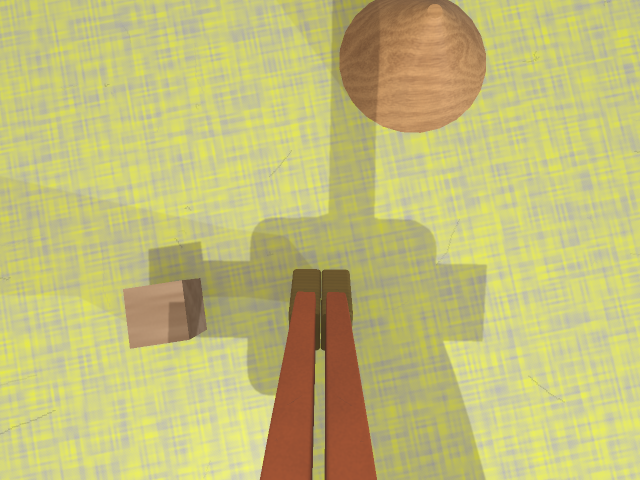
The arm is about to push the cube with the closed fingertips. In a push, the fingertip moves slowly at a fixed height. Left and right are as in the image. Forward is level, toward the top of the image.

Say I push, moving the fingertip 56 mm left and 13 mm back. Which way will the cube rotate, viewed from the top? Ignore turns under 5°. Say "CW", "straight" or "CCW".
CW

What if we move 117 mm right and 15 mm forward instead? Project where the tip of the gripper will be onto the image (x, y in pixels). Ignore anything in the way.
(634, 247)
